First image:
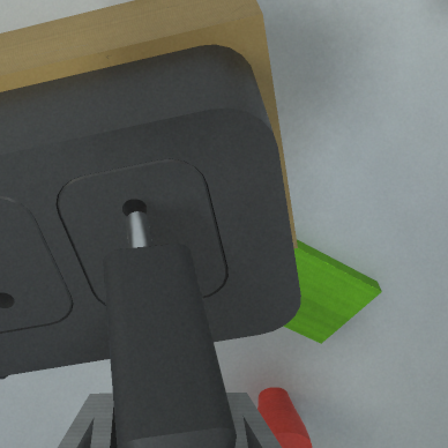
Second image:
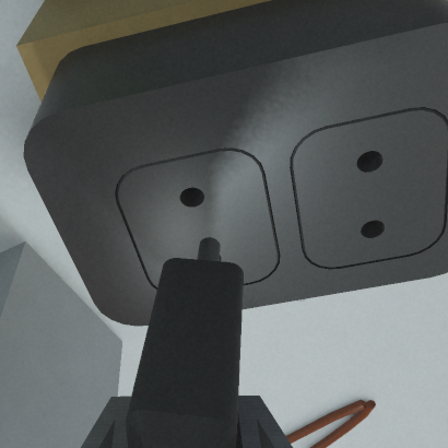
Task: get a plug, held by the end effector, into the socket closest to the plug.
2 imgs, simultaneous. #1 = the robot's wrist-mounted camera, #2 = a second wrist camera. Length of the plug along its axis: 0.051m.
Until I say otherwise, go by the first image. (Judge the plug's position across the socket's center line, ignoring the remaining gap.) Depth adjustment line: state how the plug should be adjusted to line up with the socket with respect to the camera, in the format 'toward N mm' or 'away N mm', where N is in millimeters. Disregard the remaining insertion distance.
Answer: away 5.5 mm
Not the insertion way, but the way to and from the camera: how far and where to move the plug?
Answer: 5.5 mm farther from the camera
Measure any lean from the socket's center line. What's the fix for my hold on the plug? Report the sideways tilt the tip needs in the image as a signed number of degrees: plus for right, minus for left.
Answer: 8°
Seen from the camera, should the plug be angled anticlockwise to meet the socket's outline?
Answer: Yes
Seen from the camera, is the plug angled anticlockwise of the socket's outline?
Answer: No
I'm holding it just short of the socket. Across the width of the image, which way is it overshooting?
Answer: To the left.
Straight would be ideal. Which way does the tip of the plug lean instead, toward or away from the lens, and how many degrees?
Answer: Toward the lens, 4°
